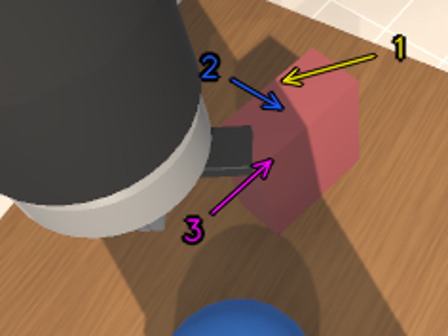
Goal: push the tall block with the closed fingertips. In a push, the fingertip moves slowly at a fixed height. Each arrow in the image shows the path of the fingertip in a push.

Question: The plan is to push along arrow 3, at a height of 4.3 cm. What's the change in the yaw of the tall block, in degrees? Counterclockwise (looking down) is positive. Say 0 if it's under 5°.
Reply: 0
